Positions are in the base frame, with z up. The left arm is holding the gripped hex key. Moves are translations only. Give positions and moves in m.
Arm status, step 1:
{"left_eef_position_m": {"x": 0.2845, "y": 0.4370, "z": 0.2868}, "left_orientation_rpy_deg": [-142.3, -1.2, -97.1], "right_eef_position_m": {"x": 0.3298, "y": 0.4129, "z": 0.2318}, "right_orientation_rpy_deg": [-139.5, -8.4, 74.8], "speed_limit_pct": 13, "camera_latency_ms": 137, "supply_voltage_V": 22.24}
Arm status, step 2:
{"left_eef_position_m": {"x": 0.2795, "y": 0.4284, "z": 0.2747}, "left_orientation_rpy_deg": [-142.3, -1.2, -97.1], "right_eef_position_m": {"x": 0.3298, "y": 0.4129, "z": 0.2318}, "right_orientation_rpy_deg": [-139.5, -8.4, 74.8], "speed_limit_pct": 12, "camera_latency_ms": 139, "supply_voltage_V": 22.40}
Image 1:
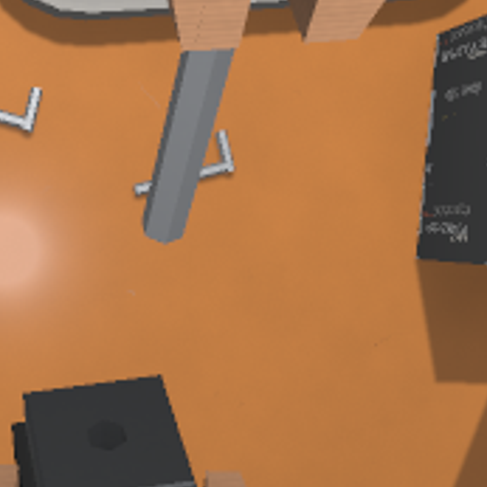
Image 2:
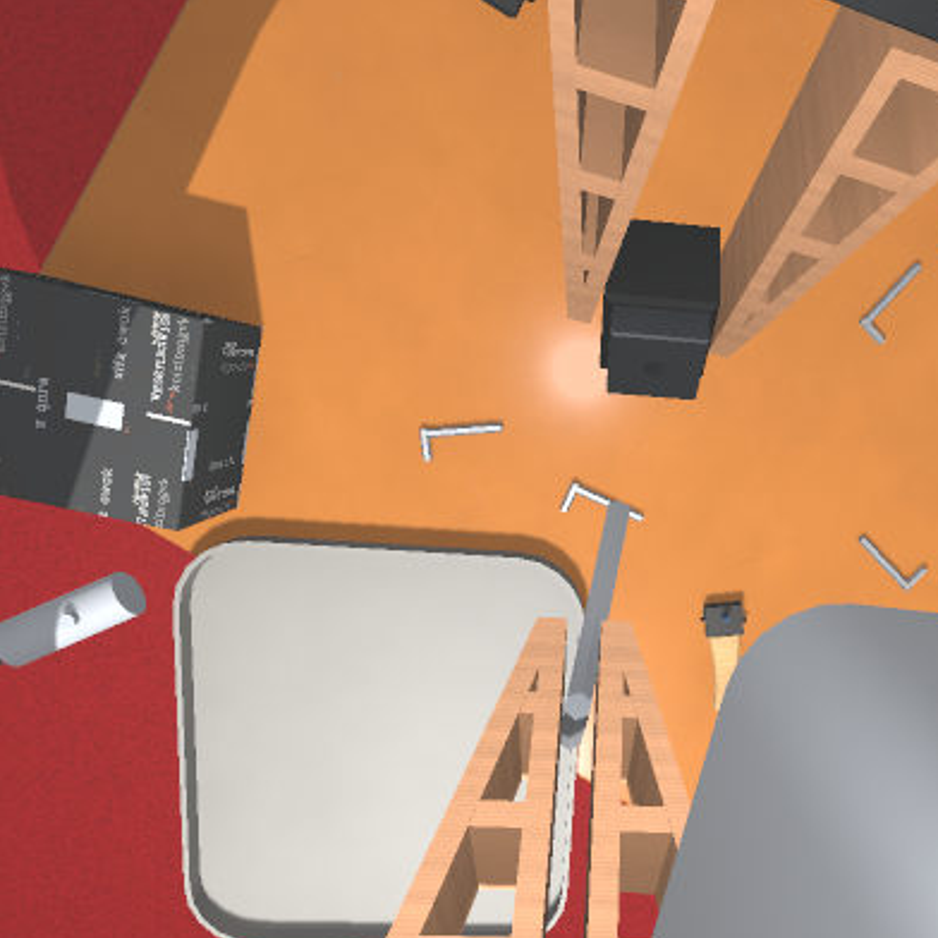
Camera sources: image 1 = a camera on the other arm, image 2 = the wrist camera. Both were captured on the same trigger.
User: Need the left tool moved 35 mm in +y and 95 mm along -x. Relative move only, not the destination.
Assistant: {"x": -0.0950, "y": 0.0350, "z": 0.0000}

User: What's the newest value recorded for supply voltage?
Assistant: 22.40 V
